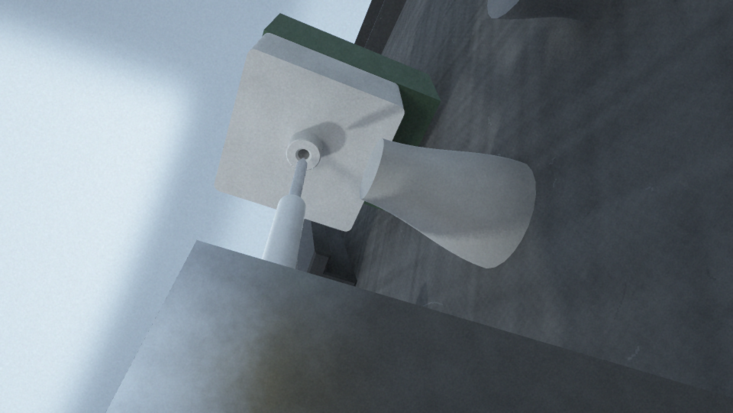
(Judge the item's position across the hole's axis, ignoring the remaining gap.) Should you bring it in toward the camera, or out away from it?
Out away from it
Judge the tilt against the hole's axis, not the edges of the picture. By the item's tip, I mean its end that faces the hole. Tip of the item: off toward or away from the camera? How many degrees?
Away, 4°
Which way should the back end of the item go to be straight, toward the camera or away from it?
Away from the camera, by 4°.
